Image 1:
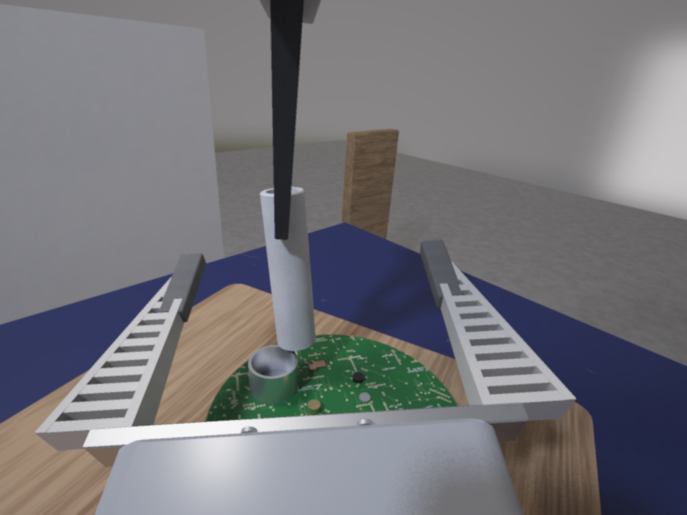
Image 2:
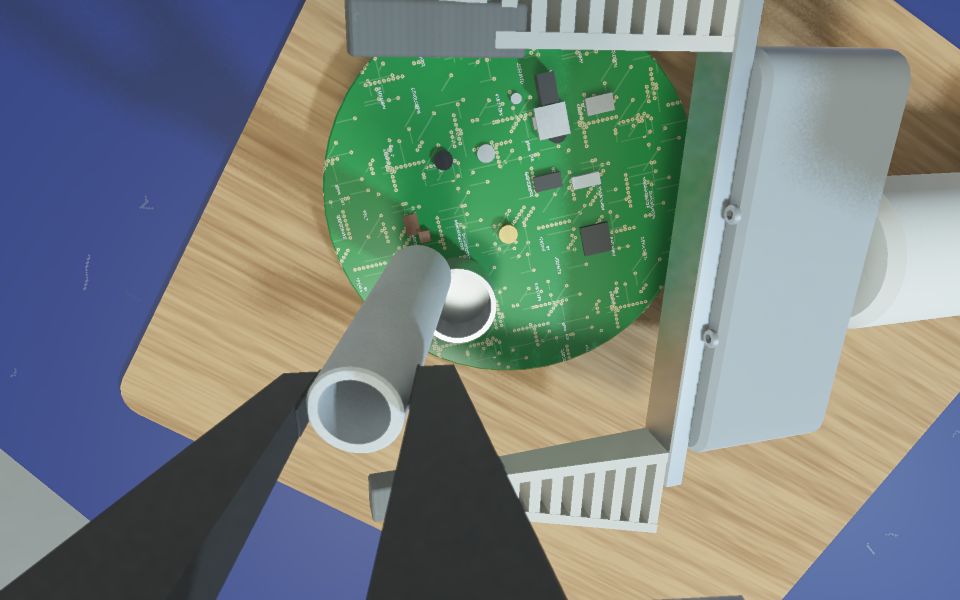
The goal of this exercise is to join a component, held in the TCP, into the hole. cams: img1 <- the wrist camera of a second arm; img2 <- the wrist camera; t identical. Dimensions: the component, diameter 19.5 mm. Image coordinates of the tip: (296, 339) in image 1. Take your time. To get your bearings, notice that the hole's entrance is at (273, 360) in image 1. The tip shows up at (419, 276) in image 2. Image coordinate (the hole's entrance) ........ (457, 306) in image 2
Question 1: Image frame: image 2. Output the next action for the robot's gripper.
Tilt the component's rear end 6 degrees right and 6 degrees toward the camera, pivoting on its tip. Move the component 13 mm right and 9 mm away from the camera. Then slide it straight in.

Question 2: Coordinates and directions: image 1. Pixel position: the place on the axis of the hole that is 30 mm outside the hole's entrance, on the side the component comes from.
(271, 309)

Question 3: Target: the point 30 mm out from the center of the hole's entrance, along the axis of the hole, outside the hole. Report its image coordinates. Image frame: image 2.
(457, 340)

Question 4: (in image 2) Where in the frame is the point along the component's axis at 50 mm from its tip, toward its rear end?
(383, 351)

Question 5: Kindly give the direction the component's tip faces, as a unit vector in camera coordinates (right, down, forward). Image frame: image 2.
[0.08, -0.38, 0.92]

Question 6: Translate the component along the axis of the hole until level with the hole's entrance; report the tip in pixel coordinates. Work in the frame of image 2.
(419, 273)

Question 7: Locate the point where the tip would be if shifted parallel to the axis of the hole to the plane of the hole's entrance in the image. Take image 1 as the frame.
(296, 345)

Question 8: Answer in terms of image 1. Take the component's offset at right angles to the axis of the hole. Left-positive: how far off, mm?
-12 mm

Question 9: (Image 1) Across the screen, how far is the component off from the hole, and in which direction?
12 mm to the right

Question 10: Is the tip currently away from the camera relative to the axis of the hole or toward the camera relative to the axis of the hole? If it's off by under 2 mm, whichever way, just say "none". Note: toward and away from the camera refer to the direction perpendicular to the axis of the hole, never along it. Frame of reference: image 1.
Away

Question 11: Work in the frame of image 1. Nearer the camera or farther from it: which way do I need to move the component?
Nearer the camera.
